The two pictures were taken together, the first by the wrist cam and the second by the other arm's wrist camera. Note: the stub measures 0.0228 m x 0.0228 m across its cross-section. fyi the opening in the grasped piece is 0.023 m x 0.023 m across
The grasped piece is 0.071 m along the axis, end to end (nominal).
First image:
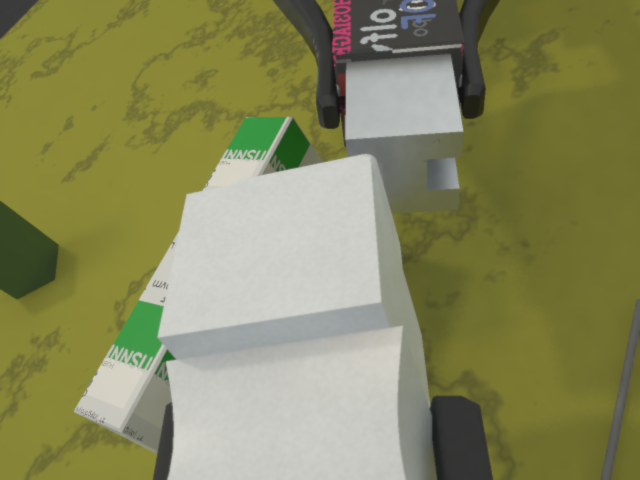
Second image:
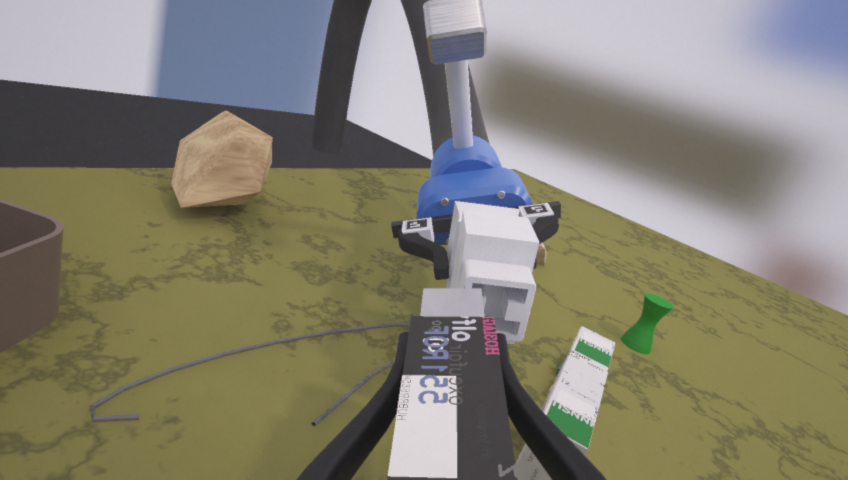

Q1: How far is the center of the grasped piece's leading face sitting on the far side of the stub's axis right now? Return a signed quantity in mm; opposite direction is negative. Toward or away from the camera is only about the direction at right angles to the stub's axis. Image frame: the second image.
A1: 4
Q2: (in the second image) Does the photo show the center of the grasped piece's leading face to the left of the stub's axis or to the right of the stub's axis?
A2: Right
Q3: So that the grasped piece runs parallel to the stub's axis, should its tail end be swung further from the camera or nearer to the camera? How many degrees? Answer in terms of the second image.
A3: Further, 2.3°
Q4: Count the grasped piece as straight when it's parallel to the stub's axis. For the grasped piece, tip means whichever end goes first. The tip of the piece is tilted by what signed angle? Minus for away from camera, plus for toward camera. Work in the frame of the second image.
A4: -2.3°
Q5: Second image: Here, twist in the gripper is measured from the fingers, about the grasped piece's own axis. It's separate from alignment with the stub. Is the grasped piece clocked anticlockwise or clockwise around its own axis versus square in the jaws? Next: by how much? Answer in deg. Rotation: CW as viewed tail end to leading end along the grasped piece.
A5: Anticlockwise, 15.4°
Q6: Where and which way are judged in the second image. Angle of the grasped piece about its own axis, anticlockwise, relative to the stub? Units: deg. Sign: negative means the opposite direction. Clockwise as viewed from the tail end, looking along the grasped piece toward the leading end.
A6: 8.6
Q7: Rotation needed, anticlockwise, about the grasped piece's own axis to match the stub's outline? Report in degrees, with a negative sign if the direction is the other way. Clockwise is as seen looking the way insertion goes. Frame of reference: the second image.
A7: -8.6
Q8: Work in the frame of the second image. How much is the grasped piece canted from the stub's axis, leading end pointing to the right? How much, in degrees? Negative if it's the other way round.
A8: 1.8
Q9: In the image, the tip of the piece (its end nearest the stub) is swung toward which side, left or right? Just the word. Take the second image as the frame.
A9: right
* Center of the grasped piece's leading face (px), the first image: x=319, y=217
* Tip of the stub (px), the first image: x=404, y=176
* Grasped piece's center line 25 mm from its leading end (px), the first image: x=319, y=317
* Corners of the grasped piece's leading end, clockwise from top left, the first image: x=228, y=181, x=374, y=150, x=401, y=249, x=275, y=271
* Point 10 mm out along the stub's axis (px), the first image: x=407, y=212
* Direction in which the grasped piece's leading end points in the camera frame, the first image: [0.00, -0.75, 0.66]
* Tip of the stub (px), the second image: x=452, y=313
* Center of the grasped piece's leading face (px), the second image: x=495, y=309
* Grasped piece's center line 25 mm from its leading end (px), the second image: x=489, y=280
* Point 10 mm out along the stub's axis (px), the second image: x=452, y=301
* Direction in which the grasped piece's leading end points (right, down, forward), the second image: [-0.02, 0.41, -0.91]
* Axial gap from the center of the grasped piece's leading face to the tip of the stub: 8 mm
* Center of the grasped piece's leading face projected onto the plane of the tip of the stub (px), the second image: x=496, y=319
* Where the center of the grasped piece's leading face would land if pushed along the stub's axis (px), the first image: x=321, y=190
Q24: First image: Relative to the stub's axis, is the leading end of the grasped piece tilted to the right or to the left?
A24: Left
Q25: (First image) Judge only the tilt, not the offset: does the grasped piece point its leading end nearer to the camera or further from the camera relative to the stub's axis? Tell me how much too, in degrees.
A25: Further, 2.3°
